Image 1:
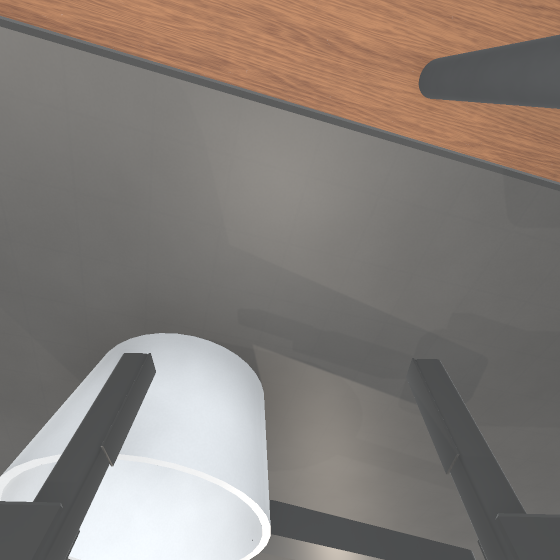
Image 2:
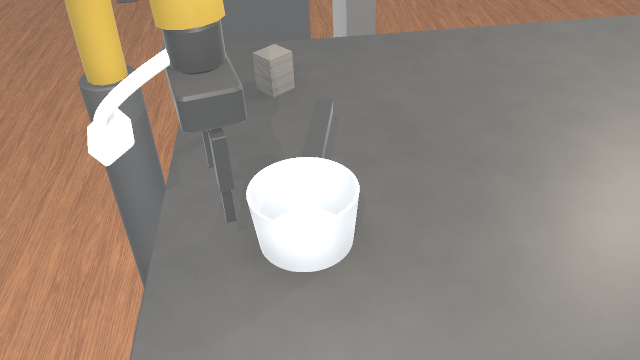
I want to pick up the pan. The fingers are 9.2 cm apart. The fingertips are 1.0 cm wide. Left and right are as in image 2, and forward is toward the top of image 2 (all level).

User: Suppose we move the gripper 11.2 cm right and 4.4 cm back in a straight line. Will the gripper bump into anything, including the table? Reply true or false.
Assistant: true
